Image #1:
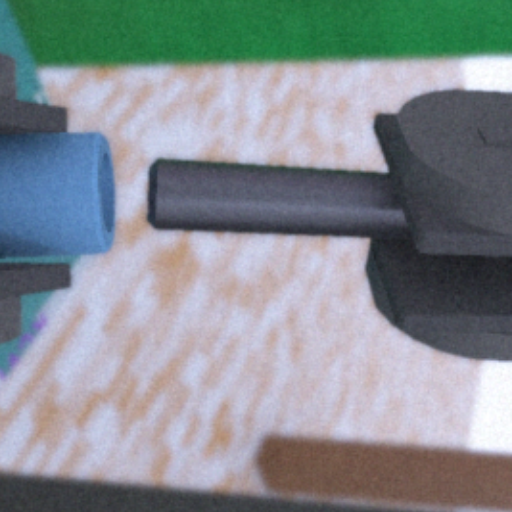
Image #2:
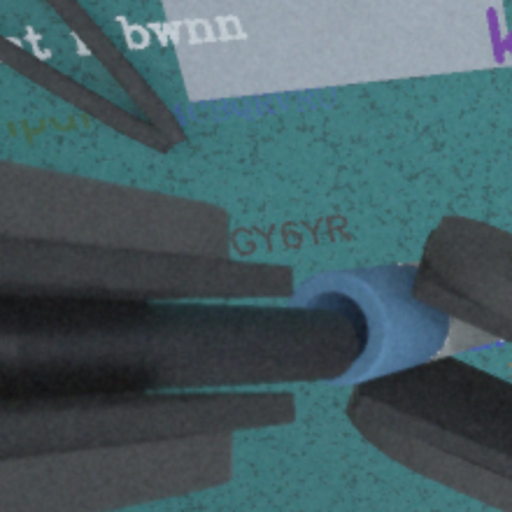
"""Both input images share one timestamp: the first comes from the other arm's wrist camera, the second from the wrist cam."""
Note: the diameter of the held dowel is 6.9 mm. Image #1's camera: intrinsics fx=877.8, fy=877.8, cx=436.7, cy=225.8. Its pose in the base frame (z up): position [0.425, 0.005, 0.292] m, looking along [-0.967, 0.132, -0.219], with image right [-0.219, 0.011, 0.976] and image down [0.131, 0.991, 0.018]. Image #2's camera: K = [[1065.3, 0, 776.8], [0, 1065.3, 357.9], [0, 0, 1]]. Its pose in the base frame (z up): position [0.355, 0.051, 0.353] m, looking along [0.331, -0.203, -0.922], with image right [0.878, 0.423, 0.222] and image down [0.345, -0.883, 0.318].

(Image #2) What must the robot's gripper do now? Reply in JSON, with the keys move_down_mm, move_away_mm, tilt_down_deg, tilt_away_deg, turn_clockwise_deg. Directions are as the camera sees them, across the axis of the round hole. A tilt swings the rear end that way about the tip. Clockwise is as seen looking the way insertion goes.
{"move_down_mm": -1.4, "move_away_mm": 1.8, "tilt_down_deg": 7, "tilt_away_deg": -1, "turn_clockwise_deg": 0}
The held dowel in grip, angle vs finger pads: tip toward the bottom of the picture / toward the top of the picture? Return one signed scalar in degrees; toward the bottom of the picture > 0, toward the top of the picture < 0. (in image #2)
0.0
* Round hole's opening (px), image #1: (107, 192)
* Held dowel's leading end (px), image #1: (147, 193)
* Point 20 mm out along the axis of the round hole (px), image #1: (318, 186)
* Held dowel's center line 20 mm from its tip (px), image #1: (355, 204)
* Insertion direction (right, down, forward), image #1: [-0.98, 0.04, -0.21]
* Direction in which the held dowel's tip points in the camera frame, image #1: [-0.95, -0.04, -0.31]
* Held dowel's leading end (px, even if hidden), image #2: (331, 344)
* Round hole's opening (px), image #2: (333, 329)
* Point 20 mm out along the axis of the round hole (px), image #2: (193, 357)
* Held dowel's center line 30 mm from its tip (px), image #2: (61, 346)
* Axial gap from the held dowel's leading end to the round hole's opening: 4 mm
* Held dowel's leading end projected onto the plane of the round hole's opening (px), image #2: (353, 339)
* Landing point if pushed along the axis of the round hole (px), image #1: (104, 194)
